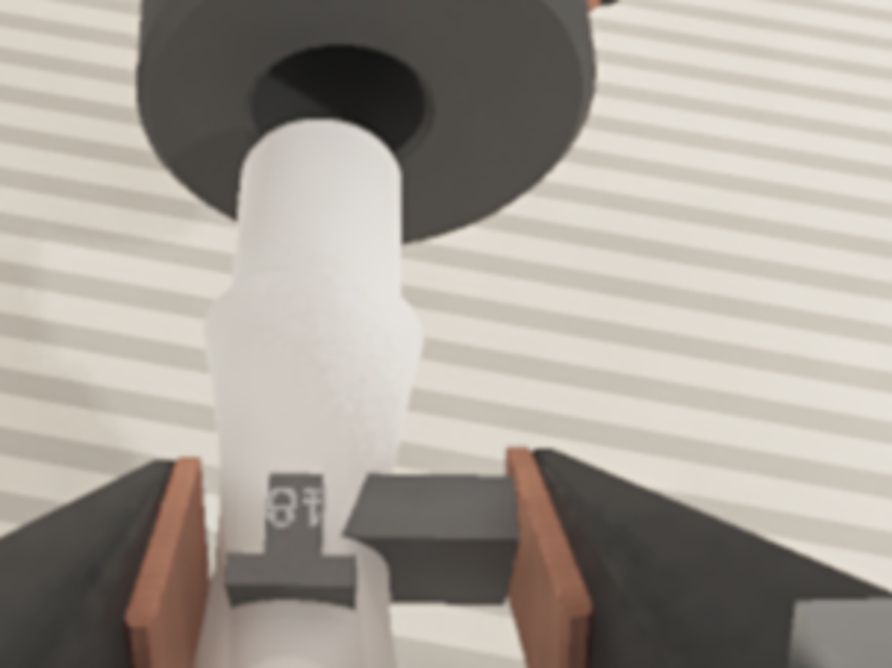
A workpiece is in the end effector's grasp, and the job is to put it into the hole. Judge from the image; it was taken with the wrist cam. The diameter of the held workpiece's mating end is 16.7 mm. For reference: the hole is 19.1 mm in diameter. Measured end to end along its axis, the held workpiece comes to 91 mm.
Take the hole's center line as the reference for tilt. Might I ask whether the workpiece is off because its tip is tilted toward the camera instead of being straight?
No

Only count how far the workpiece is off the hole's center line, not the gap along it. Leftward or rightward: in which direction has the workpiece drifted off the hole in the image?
Leftward

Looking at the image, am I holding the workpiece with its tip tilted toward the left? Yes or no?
No

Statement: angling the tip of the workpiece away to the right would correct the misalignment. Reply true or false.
false
